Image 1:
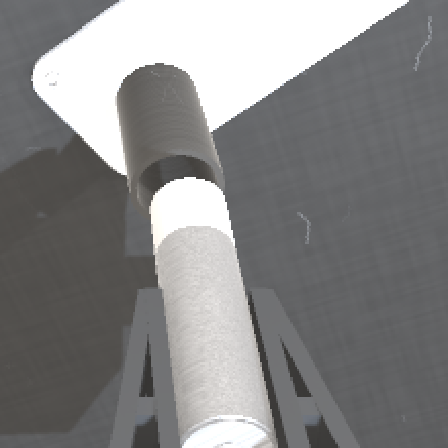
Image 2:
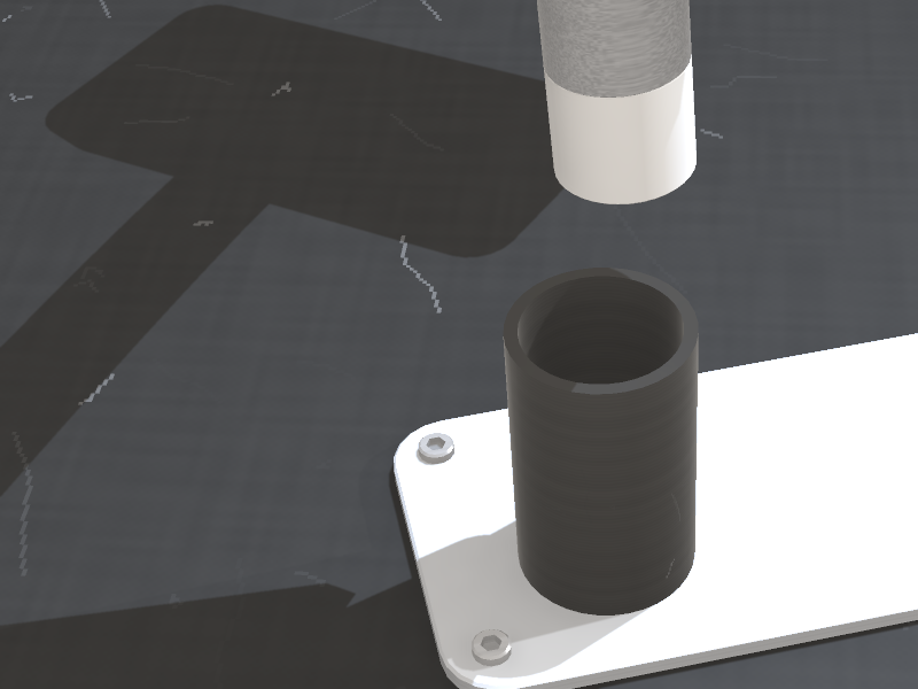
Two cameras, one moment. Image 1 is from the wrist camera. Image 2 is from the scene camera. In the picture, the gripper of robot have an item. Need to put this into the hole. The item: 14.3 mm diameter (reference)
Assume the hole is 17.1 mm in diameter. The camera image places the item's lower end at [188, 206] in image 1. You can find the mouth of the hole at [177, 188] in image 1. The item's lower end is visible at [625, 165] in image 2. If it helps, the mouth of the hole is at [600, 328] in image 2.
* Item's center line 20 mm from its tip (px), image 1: [200, 287]
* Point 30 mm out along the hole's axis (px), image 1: [202, 299]
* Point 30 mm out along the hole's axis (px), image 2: [594, 82]
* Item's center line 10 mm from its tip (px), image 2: [618, 80]
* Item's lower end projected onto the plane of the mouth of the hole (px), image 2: [627, 281]
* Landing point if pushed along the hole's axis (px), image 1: [176, 156]
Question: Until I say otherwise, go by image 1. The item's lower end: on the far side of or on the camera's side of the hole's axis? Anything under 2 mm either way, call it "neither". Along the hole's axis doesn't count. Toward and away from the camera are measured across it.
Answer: Camera's side
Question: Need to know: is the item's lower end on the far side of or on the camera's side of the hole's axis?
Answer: Camera's side
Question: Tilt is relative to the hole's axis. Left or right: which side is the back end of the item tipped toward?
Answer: Left
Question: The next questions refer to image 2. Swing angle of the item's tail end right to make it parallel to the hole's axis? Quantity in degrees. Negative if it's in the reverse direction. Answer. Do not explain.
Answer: +3
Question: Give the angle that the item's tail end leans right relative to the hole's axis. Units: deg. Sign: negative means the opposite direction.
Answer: -3
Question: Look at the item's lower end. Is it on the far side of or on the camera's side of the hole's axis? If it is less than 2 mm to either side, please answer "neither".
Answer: Far side
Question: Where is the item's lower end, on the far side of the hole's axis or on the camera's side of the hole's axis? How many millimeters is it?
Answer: 7.5 mm to the far side
